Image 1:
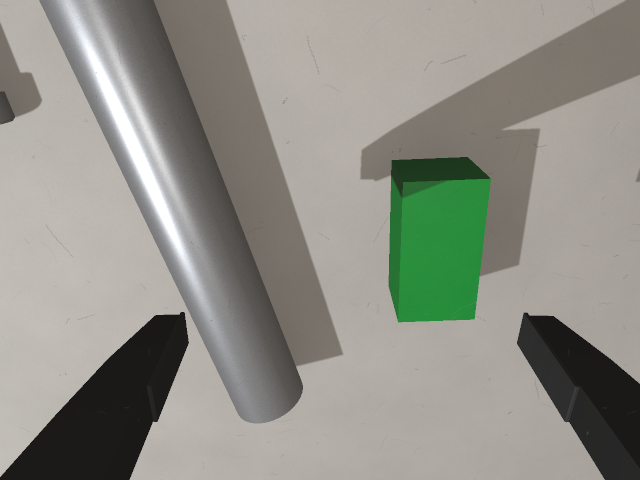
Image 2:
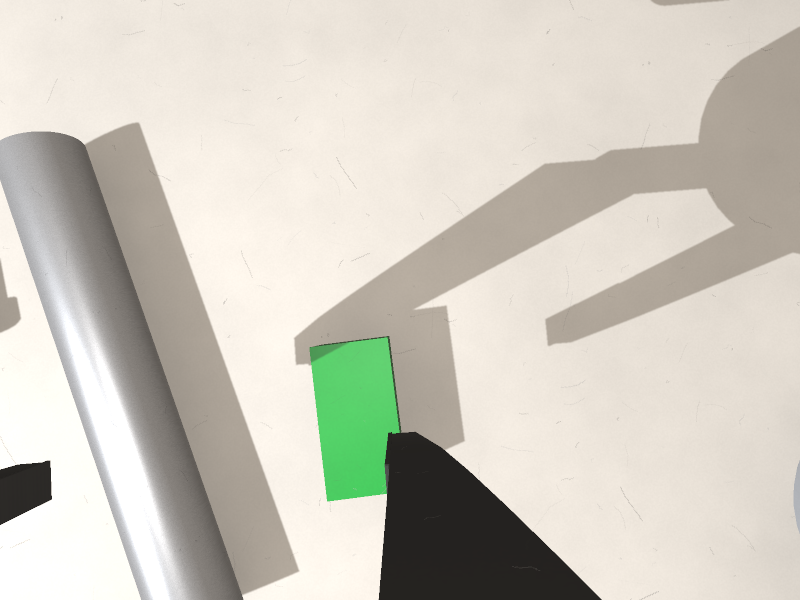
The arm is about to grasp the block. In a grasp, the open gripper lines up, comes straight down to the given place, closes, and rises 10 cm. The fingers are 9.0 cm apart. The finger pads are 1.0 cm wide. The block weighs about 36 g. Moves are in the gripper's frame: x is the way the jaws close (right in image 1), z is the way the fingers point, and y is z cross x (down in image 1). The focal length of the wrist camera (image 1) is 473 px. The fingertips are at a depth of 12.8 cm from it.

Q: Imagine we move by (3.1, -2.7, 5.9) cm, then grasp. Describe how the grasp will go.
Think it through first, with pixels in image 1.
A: Open fingertips: (304, 167) and (554, 168)
Their height above the table: 0.7 cm
Way in: clear.
The fingers overlap it by 2.0 cm from their tips.
Width at the pads: 2.8 cm
Once gripped, the pads press on it head-on.
Weight: about 36 g
Center of mass: (432, 239), 2.6 cm horizontally from the middle of where it's gripped
The pads can hold that.
Answer: It's held firmly, and lifts cleanly.
